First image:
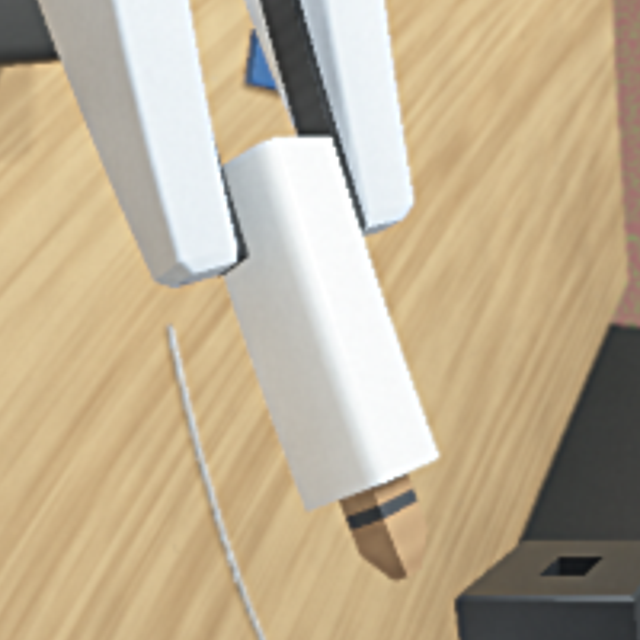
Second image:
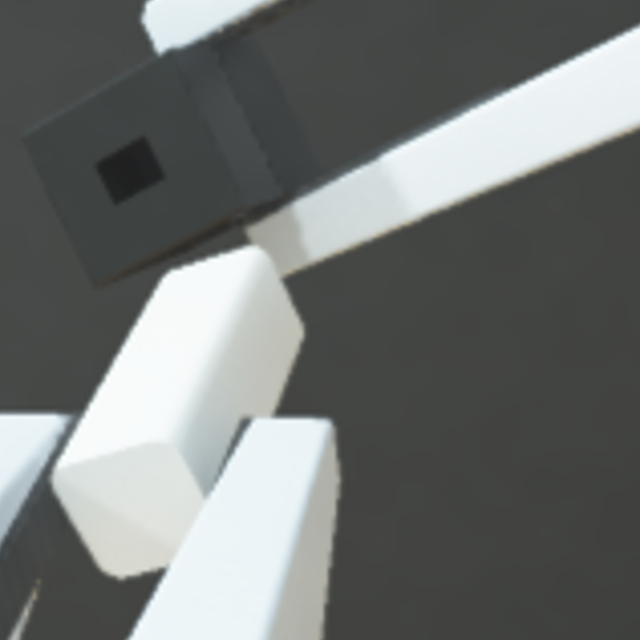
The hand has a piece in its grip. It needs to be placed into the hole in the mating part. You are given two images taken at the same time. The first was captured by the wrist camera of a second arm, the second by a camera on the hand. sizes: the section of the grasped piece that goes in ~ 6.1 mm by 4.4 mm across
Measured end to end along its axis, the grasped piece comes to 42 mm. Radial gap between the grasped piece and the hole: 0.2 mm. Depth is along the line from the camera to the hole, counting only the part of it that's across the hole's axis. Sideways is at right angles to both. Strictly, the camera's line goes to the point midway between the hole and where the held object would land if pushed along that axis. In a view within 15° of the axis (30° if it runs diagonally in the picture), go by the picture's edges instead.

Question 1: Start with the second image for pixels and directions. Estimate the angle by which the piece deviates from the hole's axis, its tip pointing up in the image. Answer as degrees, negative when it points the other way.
18

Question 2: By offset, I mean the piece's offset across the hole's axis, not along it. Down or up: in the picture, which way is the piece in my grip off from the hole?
down

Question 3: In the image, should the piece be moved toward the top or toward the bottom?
Top

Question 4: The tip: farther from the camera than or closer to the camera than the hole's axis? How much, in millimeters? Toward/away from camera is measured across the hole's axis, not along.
Closer, 10.0 mm

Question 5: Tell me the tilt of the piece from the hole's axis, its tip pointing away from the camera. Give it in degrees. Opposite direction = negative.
1

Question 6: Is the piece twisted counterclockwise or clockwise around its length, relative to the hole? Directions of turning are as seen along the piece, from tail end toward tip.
Clockwise

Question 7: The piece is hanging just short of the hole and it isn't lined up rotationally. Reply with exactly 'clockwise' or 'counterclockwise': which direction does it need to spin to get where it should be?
counterclockwise

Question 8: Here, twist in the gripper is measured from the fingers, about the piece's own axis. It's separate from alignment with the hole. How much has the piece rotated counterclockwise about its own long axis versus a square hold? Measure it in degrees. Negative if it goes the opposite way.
18
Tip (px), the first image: (407, 575)
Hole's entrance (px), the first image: (571, 566)
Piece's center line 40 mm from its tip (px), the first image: (269, 180)
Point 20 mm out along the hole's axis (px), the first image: (557, 364)
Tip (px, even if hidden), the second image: (254, 265)
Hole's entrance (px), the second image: (129, 170)
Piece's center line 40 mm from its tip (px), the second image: (144, 495)
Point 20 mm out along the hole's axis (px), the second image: (35, 196)
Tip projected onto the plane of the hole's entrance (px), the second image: (259, 262)
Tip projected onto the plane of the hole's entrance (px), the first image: (409, 590)

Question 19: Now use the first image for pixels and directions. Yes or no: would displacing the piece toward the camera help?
No

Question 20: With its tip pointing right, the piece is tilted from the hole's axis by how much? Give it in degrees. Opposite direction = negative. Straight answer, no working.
16

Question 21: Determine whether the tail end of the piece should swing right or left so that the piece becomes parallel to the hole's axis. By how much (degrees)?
Right, 16 degrees

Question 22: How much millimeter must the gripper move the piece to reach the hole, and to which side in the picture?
16.2 mm to the right

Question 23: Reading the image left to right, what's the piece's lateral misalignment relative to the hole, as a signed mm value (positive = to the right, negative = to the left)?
-16.2 mm
